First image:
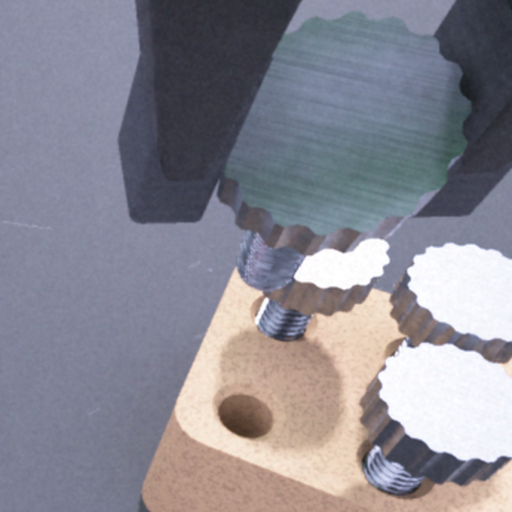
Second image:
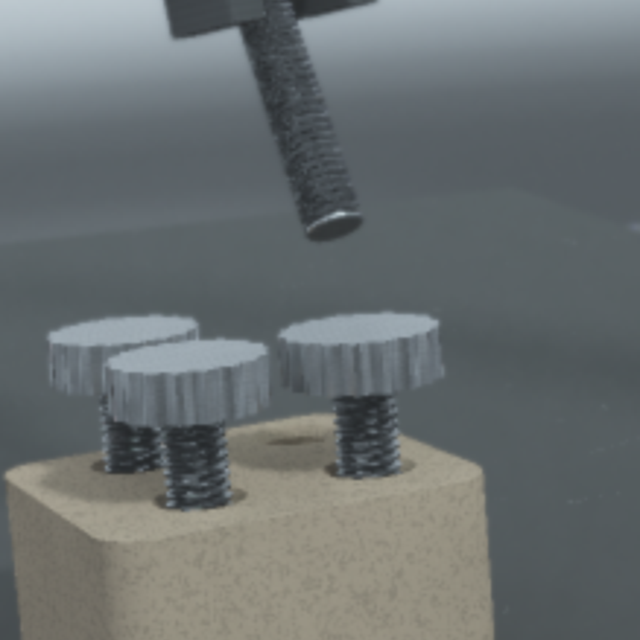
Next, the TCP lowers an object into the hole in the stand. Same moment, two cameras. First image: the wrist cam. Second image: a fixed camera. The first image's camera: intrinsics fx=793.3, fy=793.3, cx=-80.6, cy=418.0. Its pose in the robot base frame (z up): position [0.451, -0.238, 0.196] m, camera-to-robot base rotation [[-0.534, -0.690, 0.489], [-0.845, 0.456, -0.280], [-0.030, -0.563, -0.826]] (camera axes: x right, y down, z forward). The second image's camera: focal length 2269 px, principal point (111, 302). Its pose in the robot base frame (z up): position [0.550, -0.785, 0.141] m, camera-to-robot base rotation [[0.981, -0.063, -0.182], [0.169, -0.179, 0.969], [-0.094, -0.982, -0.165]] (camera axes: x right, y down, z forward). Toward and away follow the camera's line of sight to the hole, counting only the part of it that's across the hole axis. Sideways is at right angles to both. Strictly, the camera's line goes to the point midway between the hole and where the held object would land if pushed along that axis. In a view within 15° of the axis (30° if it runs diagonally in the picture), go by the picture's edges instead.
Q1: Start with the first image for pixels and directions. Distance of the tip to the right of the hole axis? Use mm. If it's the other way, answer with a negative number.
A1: -10.2
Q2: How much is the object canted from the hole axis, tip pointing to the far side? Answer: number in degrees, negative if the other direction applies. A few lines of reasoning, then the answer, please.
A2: If it were straight, the object would be seen about 49° from end-on
It's seen about 17° from end-on
Its top leans 49 - 17 = 32° to the near side, so its tip points to the far side
So: 32
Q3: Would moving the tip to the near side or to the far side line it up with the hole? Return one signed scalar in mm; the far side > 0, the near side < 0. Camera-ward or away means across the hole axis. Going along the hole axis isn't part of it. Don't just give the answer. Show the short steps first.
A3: The first image: tip at (266, 263), hole at (248, 411)
The second image: tip at (335, 229), hole at (294, 434)
Let g be the gap along the axis, d the offset away from the first image's camera, and s the offset to the right in the first image
s ≈ -10.2 mm
In the first image it looks 28.1 mm out along the axis: 0.64 g + 0.77 d + 0.03 s = 28.1
In the second image it looks 38.5 mm out along the axis: 0.97 g - 0.22 d - 0.08 s = 38.5
Solving: g = 39.7 mm, d = 3.9 mm
So: -3.9
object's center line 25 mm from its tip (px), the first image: (287, 223)
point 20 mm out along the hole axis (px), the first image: (277, 358)
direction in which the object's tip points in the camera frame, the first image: [0.28, 0.09, 0.96]
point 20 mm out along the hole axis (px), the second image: (285, 334)
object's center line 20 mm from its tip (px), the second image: (305, 137)
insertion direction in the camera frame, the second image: [0.09, 0.98, 0.16]
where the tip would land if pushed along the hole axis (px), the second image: (351, 430)
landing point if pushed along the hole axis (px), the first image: (212, 381)
